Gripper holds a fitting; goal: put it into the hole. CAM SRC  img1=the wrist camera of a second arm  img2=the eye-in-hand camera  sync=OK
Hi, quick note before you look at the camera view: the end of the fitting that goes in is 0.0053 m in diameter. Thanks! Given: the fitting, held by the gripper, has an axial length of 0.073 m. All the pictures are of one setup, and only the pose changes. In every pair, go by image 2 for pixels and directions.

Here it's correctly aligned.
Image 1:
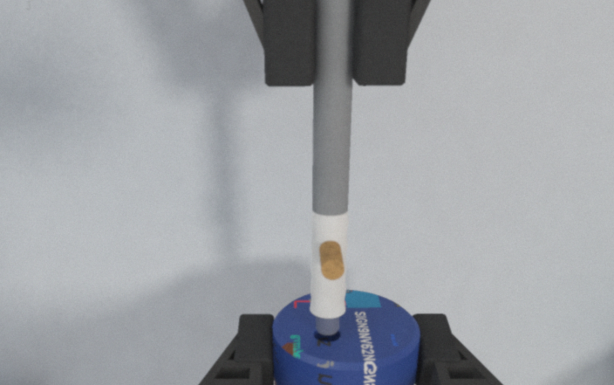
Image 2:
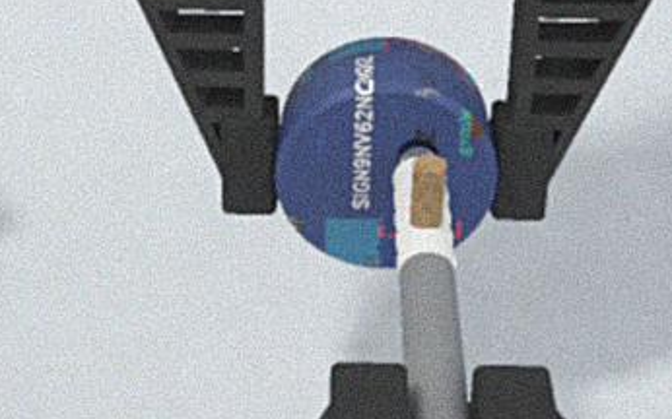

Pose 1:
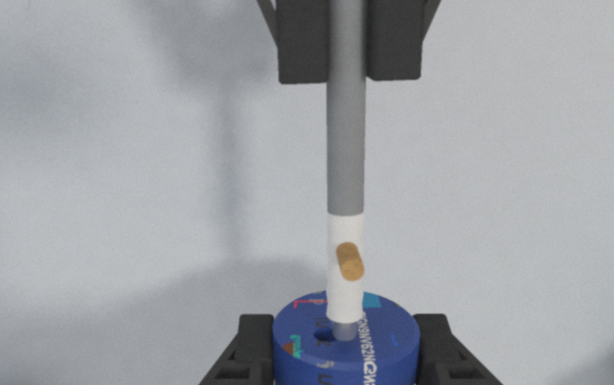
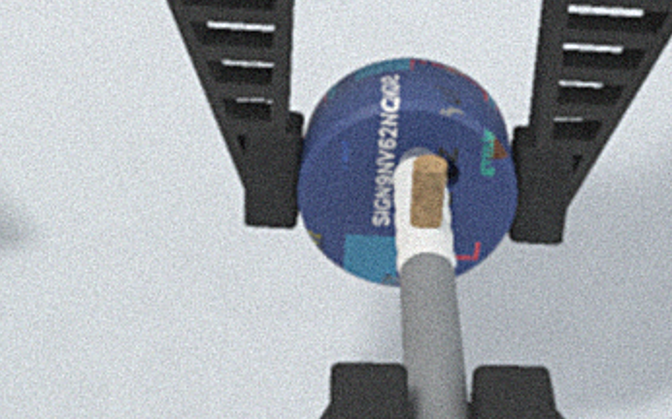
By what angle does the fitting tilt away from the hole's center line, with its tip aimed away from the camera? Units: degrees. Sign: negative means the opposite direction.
-2
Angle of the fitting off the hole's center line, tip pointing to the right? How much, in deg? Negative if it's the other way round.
-1
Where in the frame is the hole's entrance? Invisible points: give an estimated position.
x=439, y=175
